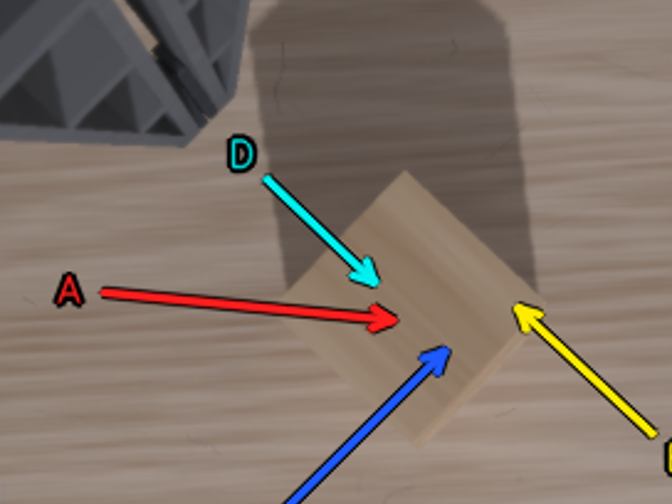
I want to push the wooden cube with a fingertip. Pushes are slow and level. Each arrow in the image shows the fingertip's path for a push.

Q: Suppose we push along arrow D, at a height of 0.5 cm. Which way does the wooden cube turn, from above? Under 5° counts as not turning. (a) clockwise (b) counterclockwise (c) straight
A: c
